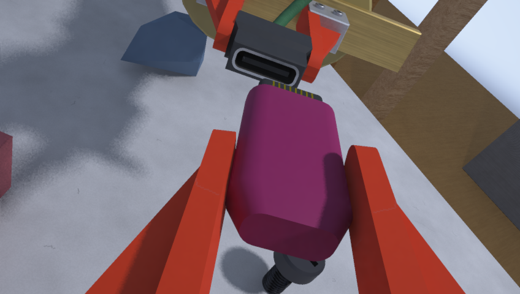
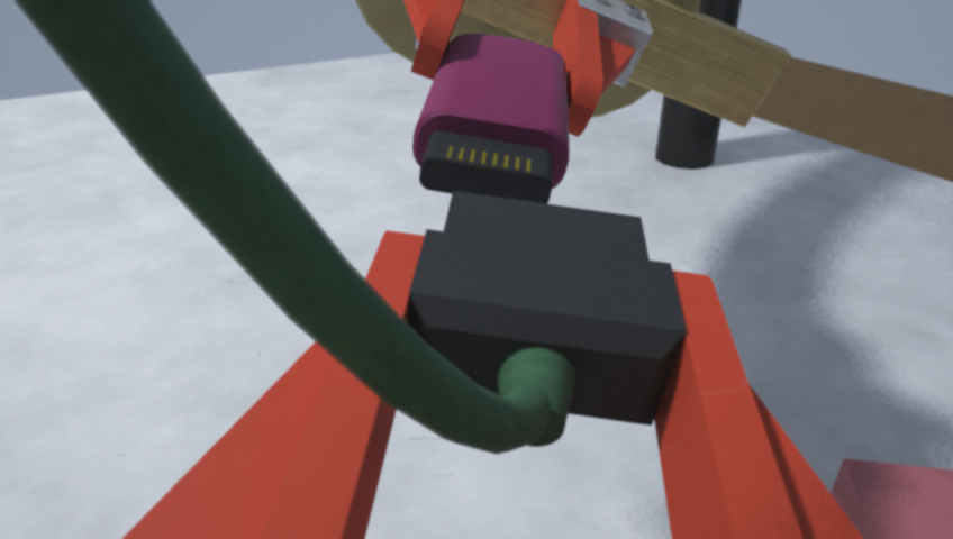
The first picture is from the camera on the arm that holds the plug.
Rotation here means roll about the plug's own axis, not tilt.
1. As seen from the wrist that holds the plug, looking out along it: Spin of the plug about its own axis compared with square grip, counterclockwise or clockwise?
Clockwise
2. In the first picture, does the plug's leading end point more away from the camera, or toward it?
Away
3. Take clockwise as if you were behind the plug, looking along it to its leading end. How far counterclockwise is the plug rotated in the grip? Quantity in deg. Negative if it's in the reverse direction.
-12.4
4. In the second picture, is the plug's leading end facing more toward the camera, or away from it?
Toward
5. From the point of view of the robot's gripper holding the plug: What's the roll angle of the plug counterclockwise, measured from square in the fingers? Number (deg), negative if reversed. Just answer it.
-12.4
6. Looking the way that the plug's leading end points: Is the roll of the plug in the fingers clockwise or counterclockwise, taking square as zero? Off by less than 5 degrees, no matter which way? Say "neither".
Clockwise
